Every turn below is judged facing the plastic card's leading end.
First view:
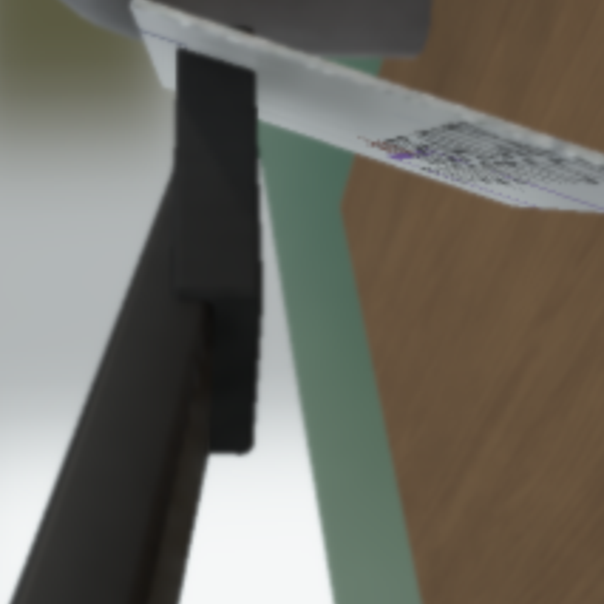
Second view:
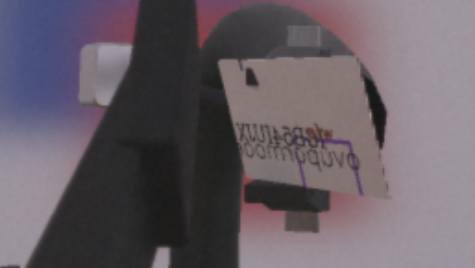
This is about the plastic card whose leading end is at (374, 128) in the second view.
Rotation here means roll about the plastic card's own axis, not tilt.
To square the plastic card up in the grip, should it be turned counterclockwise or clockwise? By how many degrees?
18° clockwise
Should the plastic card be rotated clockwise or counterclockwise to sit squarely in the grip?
clockwise
